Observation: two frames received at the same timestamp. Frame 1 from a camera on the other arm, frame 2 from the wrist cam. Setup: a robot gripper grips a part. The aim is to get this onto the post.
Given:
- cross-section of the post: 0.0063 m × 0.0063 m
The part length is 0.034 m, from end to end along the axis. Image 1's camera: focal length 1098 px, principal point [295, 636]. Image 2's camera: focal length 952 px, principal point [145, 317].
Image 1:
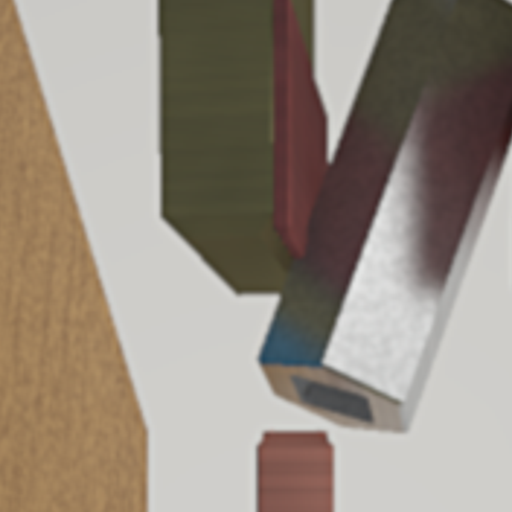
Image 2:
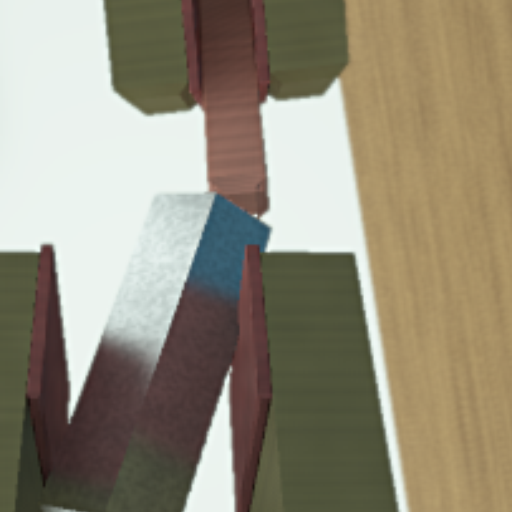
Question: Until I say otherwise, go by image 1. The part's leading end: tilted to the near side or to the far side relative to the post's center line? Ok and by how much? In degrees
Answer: 9.2 degrees to the near side
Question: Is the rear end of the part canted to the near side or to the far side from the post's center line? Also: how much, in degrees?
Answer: 9.2 degrees to the far side
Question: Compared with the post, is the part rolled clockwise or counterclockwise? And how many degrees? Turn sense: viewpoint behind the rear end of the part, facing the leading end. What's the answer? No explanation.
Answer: 11.1 degrees clockwise
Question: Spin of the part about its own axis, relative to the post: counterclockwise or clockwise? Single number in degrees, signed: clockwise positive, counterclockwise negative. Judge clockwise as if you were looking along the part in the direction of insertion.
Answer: 11.1
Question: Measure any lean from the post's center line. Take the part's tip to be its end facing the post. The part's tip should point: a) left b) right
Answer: b
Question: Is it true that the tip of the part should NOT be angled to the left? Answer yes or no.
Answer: yes
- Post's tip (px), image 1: [295, 433]
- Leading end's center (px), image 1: [333, 400]
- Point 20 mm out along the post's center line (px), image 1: [295, 184]
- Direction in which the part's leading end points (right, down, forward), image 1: [-0.34, 0.94, -0.09]
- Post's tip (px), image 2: [239, 205]
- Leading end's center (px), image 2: [211, 225]
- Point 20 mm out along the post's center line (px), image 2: [252, 364]
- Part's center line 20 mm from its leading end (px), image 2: [152, 398]
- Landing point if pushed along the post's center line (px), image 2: [210, 206]
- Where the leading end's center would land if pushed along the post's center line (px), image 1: [333, 432]
